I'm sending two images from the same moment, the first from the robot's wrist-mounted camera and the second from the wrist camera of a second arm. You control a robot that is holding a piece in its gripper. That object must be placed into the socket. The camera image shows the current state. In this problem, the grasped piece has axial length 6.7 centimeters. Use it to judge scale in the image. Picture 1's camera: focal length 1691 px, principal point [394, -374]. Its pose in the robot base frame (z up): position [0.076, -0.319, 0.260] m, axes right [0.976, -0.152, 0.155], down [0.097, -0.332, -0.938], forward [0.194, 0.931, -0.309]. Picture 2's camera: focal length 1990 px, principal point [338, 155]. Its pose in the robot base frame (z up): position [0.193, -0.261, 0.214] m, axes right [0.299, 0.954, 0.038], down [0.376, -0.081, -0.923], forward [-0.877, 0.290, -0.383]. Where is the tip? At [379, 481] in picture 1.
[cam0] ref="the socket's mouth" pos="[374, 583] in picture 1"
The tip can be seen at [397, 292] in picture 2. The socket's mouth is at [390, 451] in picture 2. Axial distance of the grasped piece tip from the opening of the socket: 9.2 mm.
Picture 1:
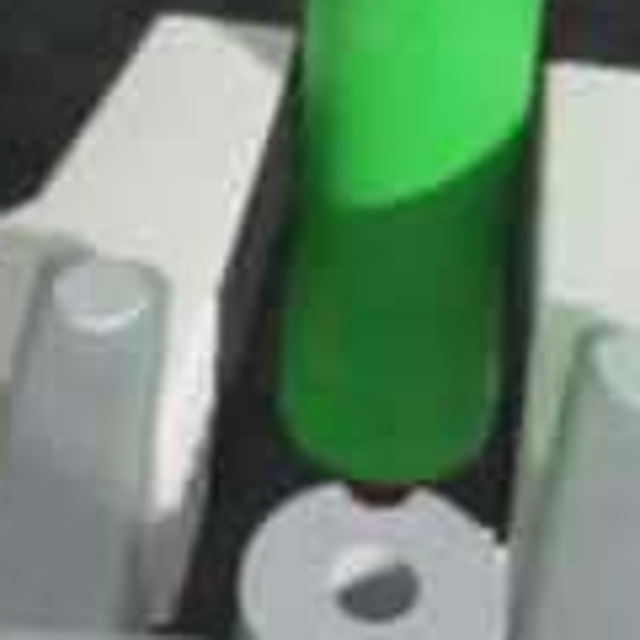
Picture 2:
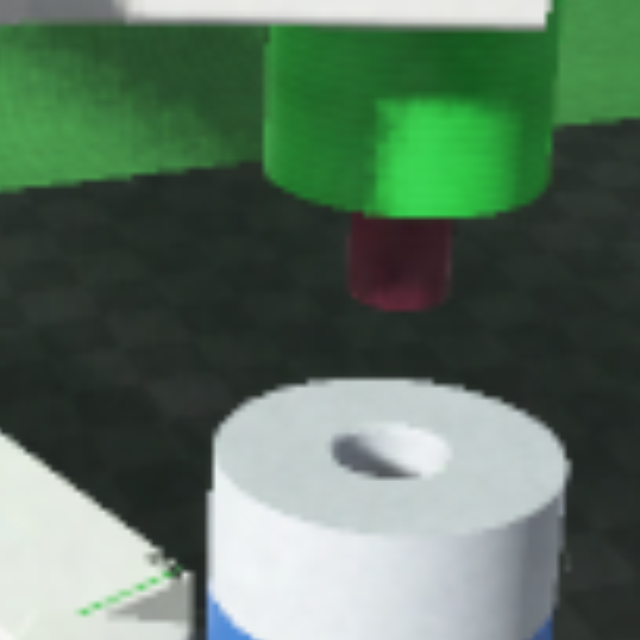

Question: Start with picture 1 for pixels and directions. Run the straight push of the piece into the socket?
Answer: Yes. It's lined up and straight, so push it straight in.
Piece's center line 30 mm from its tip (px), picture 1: [413, 110]
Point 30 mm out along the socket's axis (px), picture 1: [406, 230]
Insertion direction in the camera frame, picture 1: [-0.08, 0.95, 0.29]
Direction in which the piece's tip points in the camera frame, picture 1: [-0.08, 0.95, 0.29]
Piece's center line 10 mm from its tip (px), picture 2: [408, 113]
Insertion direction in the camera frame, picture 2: [-0.05, 0.95, 0.31]
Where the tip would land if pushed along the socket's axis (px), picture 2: [387, 448]
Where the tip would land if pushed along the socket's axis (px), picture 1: [370, 584]
